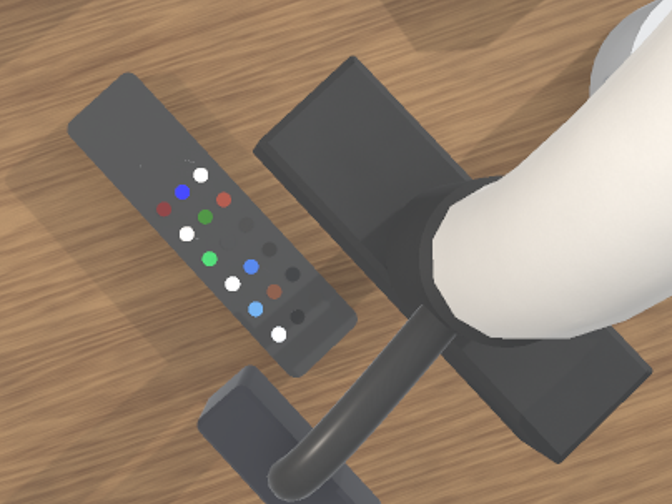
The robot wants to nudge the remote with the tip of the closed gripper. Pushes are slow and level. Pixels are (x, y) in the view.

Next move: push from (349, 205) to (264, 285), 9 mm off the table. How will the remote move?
It slides, and turns clockwise by about 20° (seen from above).
